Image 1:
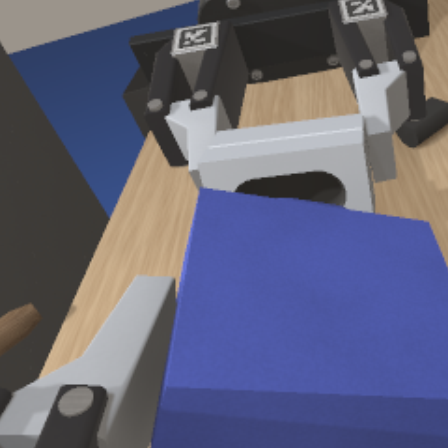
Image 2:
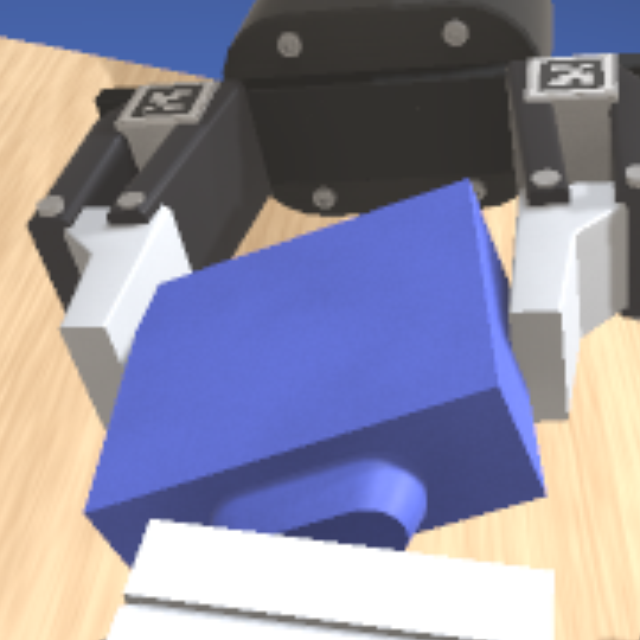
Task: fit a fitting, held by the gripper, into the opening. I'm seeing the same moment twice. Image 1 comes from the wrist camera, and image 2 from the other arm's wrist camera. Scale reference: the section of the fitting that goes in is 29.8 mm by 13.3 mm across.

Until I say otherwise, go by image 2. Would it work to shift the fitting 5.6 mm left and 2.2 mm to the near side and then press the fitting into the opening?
Not yet. That move goes the wrong way. Swing the fitting's back end 7° right and 9° to the near side, pivoting on its tip. Roll it 25° counterclockwise, as seen from its back end. Shift the fitting 5.6 mm right and 2.2 mm to the near side. Then guide it straight in.

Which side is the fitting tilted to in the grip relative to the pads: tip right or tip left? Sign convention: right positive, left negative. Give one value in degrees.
9

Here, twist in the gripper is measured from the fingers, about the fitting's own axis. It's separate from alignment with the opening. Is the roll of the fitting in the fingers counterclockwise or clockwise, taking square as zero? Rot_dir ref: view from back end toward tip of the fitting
Clockwise
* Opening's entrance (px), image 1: (289, 199)
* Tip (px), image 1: (308, 218)
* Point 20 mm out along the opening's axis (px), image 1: (279, 240)
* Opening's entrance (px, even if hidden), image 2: (349, 612)
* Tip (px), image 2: (315, 554)
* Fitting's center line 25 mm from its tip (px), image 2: (322, 422)
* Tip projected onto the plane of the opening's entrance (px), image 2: (302, 613)
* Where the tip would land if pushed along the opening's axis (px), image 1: (310, 202)

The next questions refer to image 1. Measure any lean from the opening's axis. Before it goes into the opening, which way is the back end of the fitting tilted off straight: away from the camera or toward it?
The back end is tilted 4° away from the camera.

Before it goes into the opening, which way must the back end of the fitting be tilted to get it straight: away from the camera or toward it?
The back end must be tilted 4° toward the camera.
